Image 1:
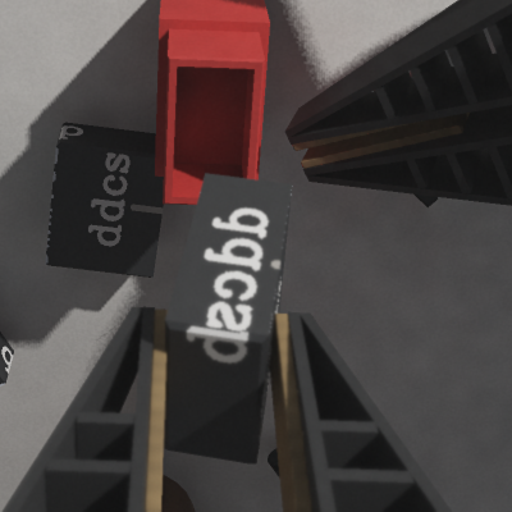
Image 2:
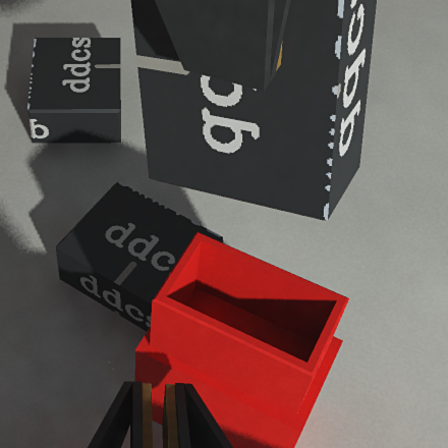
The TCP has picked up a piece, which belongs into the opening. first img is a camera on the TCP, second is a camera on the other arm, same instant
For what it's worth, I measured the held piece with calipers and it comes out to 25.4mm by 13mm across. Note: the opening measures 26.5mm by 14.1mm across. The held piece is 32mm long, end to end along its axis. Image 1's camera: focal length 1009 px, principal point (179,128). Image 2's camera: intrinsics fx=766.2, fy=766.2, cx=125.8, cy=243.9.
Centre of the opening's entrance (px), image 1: (212,134)
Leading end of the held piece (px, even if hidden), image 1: (244,239)
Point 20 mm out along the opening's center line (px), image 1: (214,181)
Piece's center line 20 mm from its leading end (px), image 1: (225,333)
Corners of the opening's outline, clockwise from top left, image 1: (177,66), (254,69), (245,199), (172,196)
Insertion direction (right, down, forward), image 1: [0.01, -0.39, 0.92]
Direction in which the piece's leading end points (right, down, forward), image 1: [0.18, -0.57, 0.80]
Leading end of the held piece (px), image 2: (252,176)
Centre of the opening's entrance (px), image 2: (251,298)
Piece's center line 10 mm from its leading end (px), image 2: (252,112)
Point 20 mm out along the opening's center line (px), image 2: (268,228)
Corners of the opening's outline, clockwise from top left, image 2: (201,240), (337,300), (307,362), (165,296)
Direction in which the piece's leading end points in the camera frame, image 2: [0.10, 0.78, 0.62]
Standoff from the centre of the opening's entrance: 34.6 mm
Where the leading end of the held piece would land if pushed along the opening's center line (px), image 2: (226,310)
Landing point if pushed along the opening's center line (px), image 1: (235,149)

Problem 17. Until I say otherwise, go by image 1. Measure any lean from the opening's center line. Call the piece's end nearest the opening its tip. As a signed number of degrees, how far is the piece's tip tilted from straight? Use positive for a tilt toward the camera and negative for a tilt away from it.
+11°

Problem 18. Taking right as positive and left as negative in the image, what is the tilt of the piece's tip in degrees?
11°

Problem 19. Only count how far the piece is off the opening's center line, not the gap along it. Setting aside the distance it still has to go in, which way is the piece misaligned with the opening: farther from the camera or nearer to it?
Farther

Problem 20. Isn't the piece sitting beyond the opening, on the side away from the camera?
Yes

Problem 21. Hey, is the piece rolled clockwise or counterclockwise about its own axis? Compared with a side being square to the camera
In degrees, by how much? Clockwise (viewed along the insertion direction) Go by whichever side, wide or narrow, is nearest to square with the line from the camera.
6° counterclockwise

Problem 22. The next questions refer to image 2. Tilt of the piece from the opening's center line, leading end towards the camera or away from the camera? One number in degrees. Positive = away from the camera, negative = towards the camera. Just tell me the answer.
-13

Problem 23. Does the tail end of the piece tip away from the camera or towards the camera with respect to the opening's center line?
Away
